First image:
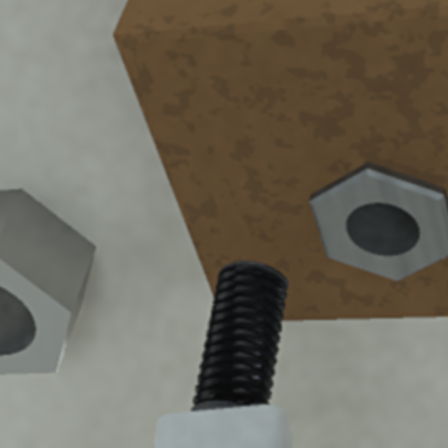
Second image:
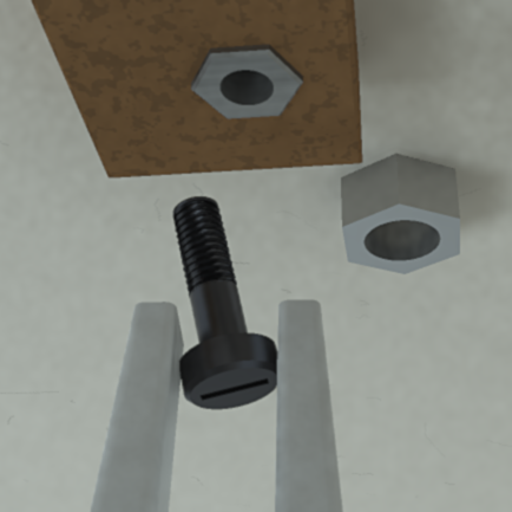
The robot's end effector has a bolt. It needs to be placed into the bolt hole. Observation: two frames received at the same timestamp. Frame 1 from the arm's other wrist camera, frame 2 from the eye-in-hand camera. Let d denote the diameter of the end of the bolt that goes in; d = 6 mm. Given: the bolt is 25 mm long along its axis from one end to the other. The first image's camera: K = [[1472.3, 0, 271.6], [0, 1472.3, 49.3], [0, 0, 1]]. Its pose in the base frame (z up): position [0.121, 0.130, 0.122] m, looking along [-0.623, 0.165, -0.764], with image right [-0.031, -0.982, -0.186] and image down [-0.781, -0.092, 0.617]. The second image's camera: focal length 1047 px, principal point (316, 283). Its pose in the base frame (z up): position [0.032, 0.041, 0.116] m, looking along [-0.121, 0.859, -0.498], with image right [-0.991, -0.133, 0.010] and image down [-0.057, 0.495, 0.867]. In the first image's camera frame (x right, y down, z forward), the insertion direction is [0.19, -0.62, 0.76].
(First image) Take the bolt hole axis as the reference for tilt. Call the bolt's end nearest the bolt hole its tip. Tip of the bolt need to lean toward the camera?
No

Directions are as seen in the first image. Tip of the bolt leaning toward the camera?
Yes

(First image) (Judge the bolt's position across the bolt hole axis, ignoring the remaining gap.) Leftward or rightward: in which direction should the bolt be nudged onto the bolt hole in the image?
Rightward

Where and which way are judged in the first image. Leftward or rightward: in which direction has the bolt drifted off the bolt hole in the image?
Leftward

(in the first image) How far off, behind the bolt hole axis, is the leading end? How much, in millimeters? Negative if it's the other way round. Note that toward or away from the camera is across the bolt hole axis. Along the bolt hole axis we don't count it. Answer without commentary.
-3.9

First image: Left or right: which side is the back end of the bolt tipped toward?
Right

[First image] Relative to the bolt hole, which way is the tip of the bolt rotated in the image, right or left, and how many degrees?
Left, 3.5 degrees
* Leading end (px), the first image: (253, 278)
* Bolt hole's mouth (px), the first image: (382, 229)
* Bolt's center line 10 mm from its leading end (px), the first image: (233, 391)
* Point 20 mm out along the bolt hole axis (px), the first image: (349, 411)
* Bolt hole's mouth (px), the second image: (246, 88)
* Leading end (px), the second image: (195, 209)
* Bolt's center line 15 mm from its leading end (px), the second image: (218, 313)
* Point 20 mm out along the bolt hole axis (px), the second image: (242, 224)
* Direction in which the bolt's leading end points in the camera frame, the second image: [-0.23, -0.84, 0.48]
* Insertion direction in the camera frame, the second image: [-0.01, -0.87, 0.50]
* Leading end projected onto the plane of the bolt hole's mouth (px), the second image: (199, 130)
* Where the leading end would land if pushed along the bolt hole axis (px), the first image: (281, 174)

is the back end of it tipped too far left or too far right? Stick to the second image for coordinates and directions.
right

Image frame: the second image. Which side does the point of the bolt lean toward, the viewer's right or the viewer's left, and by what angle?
The viewer's left, 12.8°

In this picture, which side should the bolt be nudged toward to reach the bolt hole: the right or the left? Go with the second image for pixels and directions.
It should be nudged toward the right.
